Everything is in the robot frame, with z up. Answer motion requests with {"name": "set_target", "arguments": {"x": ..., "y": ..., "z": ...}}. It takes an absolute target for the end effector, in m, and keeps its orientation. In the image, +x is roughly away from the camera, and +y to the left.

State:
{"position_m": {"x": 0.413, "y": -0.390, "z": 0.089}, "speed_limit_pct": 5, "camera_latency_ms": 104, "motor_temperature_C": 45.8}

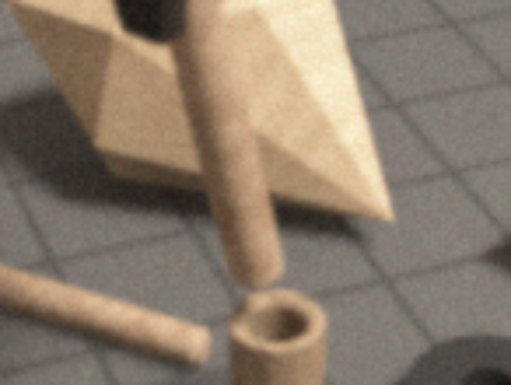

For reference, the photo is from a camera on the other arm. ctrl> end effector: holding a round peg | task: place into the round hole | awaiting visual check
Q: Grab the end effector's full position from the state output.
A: {"x": 0.413, "y": -0.390, "z": 0.089}

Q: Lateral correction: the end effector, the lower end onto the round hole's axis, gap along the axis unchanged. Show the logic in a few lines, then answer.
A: Now at {"x": 0.413, "y": -0.390, "z": 0.089}
Move by {"x": -0.001, "y": -0.003, "z": 0.000}
x: 0.413 - 0.001 = 0.412
y: -0.390 - 0.003 = -0.393
z: 0.089 + 0.000 = 0.089
Answer: {"name": "set_target", "arguments": {"x": 0.412, "y": -0.393, "z": 0.089}}

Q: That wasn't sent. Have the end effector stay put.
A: {"name": "set_target", "arguments": {"x": 0.413, "y": -0.390, "z": 0.089}}
